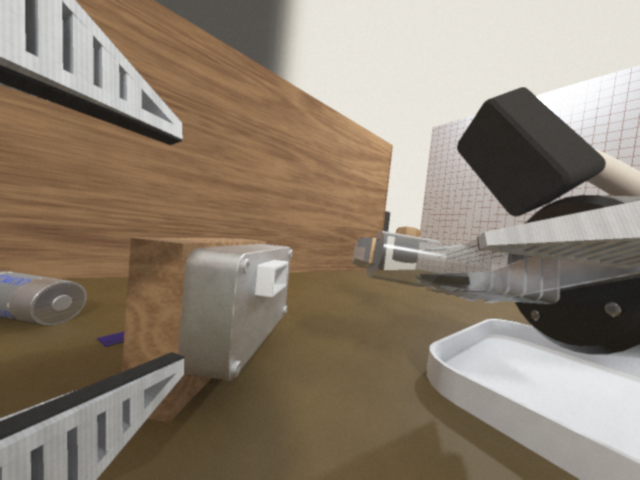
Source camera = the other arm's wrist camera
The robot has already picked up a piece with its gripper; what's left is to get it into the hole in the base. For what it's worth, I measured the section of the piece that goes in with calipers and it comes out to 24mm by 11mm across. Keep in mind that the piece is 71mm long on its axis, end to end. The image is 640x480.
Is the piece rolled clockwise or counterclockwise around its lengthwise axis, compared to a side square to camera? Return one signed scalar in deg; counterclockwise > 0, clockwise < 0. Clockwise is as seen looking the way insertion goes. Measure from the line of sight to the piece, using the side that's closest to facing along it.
-10
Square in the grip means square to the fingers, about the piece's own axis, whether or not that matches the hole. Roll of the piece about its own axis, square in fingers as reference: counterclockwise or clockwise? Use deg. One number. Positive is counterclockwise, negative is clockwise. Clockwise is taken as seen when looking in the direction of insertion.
9
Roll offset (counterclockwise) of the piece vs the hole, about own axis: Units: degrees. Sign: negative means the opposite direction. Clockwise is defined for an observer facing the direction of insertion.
-13
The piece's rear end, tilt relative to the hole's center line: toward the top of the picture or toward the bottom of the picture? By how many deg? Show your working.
Leading end at (354, 251)
50 mm back along its center line: (459, 270)
If it were straight, that would be at (461, 263)
The difference has a component of 7.4 px toward the bottom of the picture
At about 2.12 px/mm, that's 7.4 / 2.12 = 3.5 mm
Its rear end leans asin(3.5 / 50) = 4° that way, so its leading end points toward the top of the picture
Final answer: 4° down
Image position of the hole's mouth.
(281, 277)
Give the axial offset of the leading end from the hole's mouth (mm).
40.1
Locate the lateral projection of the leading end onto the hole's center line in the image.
(349, 285)
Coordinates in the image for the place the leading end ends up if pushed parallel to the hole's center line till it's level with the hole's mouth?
(274, 243)
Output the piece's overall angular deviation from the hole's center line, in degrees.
4
